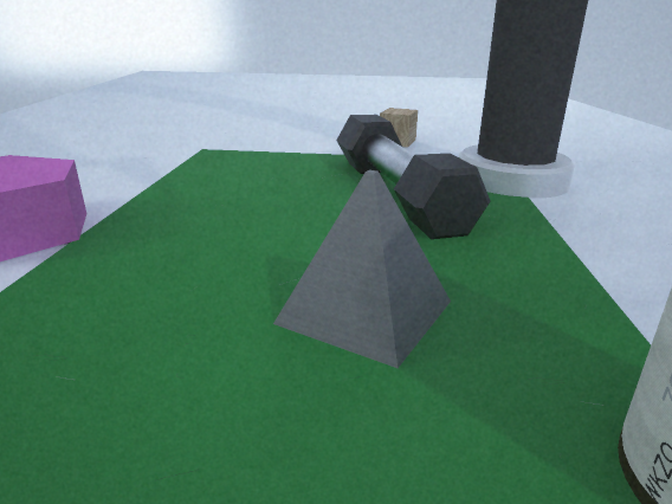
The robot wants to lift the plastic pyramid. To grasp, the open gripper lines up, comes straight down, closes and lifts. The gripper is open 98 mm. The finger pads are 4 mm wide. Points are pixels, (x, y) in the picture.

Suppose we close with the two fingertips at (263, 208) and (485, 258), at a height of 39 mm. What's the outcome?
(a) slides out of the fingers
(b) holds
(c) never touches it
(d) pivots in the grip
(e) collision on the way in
b
